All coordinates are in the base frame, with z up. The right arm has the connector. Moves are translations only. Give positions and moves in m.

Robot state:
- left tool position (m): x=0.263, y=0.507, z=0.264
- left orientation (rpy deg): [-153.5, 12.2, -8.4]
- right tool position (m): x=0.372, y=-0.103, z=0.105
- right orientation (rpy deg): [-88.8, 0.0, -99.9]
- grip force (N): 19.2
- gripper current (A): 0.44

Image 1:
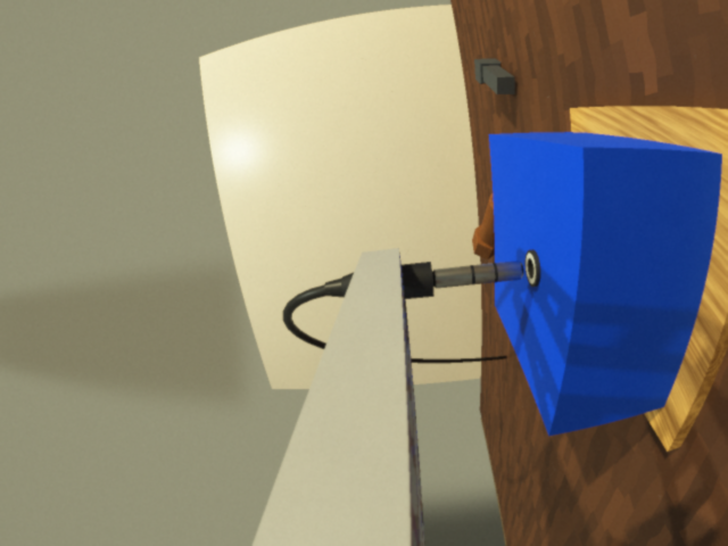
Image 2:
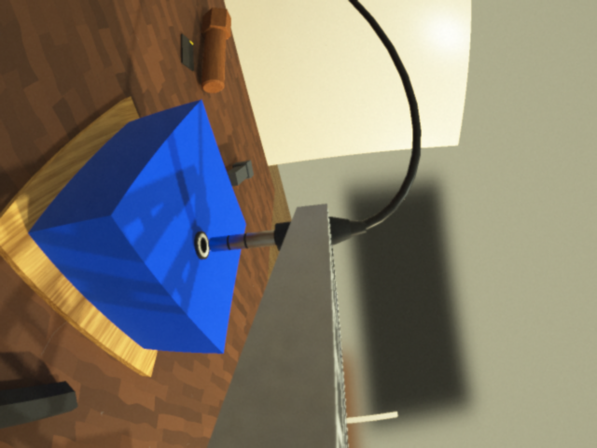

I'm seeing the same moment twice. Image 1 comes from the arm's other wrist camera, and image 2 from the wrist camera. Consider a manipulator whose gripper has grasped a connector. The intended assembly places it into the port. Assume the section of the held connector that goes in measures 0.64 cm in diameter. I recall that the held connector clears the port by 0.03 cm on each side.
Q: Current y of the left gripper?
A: 0.507
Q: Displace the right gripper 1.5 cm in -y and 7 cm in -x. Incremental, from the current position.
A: x=-0.070, y=-0.015, z=0.000
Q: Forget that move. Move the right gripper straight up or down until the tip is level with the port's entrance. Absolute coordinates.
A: x=0.372, y=-0.103, z=0.102
